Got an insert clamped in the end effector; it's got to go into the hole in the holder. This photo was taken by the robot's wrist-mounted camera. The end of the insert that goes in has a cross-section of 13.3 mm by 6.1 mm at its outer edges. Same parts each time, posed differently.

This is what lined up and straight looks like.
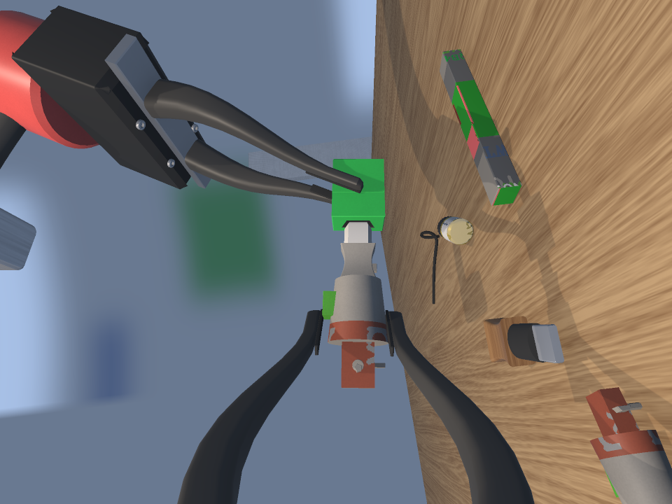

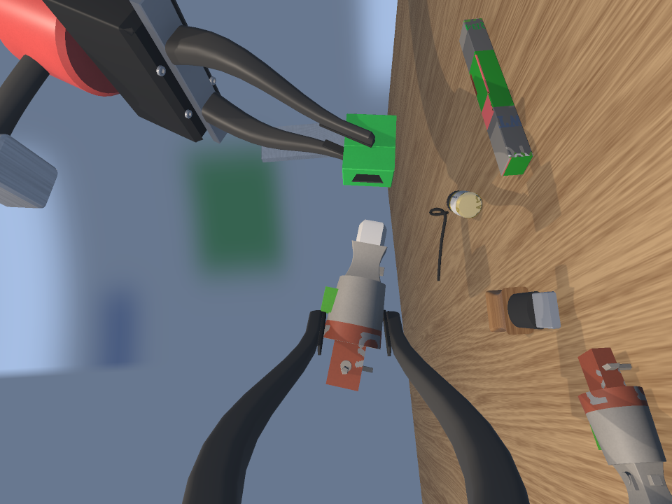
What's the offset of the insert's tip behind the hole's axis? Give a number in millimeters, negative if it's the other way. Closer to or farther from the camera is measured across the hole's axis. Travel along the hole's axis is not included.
-2

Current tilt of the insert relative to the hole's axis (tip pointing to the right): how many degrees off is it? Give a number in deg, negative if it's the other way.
7

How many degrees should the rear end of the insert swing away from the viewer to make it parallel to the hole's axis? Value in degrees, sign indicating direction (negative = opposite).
-4

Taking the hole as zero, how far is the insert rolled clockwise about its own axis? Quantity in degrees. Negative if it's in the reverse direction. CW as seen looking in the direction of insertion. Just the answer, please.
0
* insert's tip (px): (373, 222)
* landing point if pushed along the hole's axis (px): (376, 176)

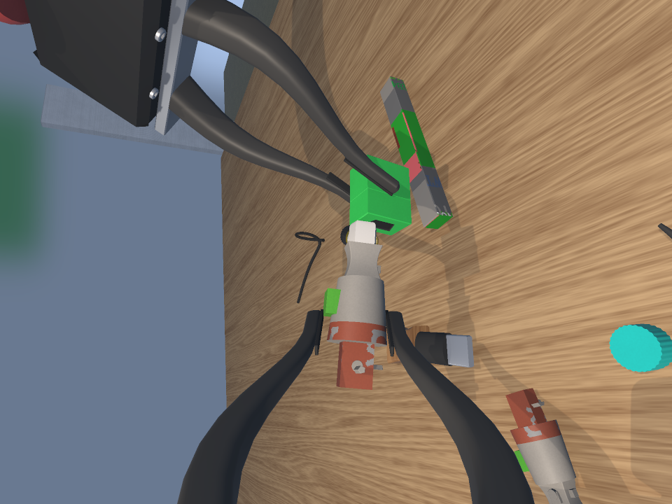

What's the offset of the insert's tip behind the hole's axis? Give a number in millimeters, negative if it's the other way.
-4

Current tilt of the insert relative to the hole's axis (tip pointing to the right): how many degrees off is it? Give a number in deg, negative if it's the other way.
4

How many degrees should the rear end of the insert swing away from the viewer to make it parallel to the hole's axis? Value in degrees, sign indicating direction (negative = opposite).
-2

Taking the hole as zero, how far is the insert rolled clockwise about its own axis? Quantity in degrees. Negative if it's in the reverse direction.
-19
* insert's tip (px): (364, 223)
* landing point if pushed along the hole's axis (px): (364, 222)

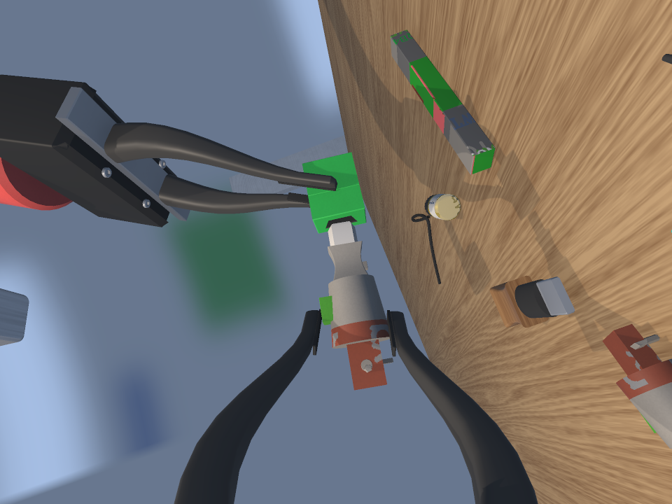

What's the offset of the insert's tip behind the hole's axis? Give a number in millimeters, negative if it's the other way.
0

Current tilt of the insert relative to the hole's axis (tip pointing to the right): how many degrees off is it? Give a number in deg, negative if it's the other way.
2

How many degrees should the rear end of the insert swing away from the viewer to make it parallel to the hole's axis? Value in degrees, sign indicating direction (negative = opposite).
-2

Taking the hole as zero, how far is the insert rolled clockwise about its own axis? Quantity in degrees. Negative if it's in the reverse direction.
4
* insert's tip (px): (340, 224)
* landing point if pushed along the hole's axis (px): (340, 221)

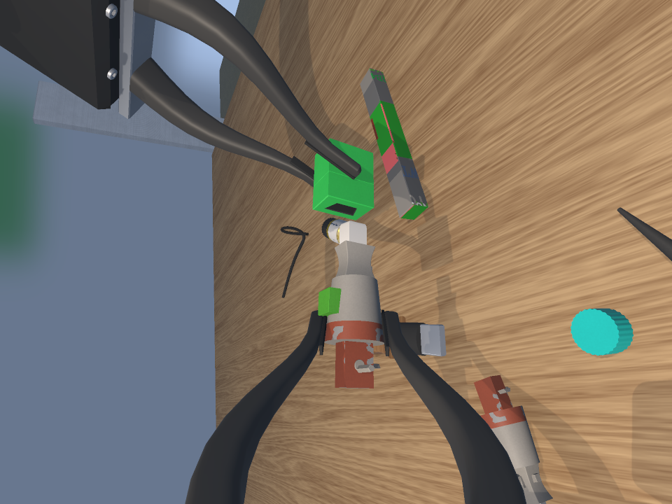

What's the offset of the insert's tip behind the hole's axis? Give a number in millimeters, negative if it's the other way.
2

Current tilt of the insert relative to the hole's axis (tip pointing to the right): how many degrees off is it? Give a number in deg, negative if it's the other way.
0

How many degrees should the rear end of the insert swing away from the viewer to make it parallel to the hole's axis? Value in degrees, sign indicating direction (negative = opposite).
0

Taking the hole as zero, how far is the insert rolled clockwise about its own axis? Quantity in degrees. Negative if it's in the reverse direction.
-1
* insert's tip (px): (354, 224)
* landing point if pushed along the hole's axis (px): (354, 211)

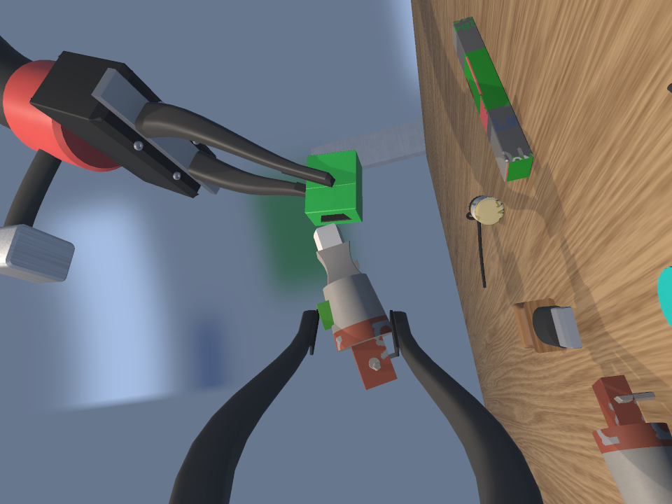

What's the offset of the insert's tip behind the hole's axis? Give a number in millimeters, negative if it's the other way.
-2

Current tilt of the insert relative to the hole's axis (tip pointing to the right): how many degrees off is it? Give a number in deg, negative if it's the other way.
-19

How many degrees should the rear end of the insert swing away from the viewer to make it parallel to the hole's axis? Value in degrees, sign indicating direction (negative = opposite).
0

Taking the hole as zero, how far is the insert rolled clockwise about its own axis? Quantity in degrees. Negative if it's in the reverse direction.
13
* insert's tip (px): (325, 227)
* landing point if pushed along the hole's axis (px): (325, 215)
